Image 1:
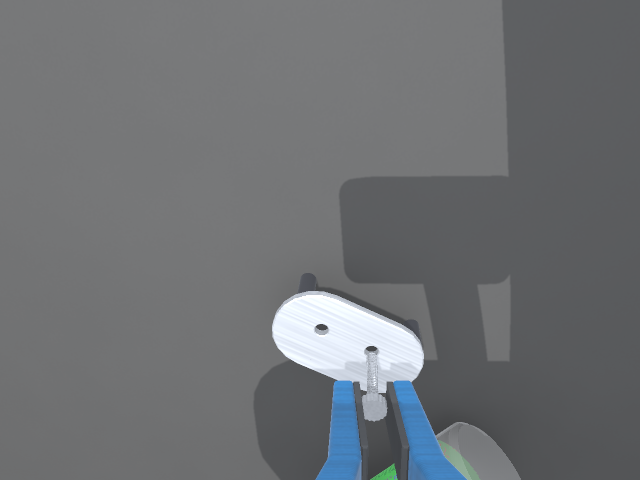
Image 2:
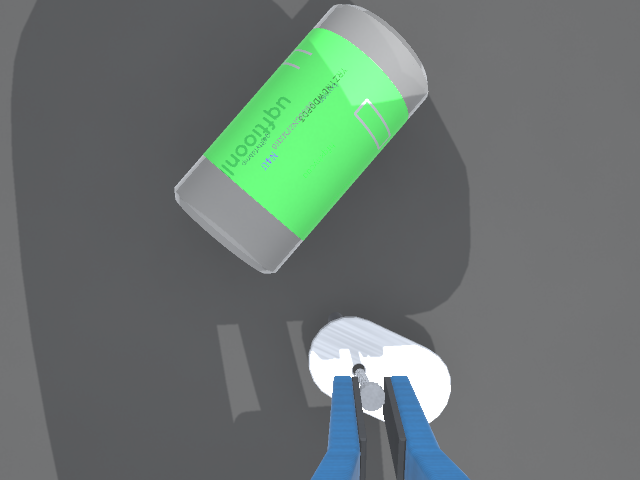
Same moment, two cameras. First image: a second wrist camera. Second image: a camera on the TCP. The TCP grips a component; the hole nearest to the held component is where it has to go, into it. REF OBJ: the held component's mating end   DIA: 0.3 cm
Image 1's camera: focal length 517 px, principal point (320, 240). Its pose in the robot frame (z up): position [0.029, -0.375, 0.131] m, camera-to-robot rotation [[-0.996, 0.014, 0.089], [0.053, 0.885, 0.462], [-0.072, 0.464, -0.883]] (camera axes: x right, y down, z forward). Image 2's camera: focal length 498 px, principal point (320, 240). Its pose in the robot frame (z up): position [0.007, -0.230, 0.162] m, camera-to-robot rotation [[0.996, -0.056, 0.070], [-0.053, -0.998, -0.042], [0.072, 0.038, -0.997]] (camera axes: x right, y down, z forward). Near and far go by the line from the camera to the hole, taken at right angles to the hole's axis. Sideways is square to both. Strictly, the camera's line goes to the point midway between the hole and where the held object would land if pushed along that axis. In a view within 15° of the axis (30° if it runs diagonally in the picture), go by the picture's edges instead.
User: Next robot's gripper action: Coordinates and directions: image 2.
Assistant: It's lined up and straight, so push it straight in.
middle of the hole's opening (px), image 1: (371, 351)
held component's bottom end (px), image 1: (371, 356)
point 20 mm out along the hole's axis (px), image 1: (372, 403)
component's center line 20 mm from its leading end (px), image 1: (373, 408)
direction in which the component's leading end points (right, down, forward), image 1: [0.07, -0.46, 0.89]
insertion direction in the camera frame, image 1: [0.07, -0.46, 0.88]
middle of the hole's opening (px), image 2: (358, 370)
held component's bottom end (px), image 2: (359, 373)
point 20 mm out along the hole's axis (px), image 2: (370, 393)
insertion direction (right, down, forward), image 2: [-0.07, -0.04, 1.00]
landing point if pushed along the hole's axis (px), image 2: (358, 371)
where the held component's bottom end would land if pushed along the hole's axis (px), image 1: (371, 351)
